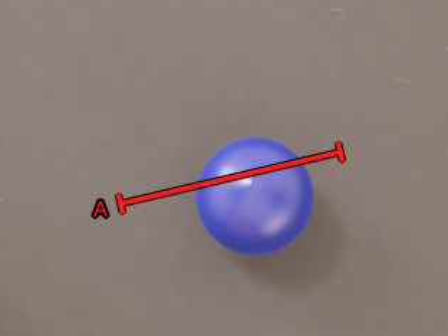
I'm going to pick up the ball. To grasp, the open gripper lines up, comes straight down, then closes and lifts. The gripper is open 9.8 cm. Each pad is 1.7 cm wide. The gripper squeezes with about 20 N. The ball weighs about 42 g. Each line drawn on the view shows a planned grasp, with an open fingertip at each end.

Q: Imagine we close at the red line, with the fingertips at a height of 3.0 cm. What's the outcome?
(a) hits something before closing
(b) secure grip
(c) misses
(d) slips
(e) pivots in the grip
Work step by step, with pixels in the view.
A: Open fingertips: (120, 203) and (340, 152)
Way in: clear.
The fingers overlap it by 2.2 cm from their tips.
Width at the pads: 4.9 cm
Once gripped, the pads press on it about 10° from head-on.
Weight: about 42 g
Center of mass: (254, 196), 1.0 cm horizontally from the middle of where it's gripped
The pads can hold that.
Answer: b
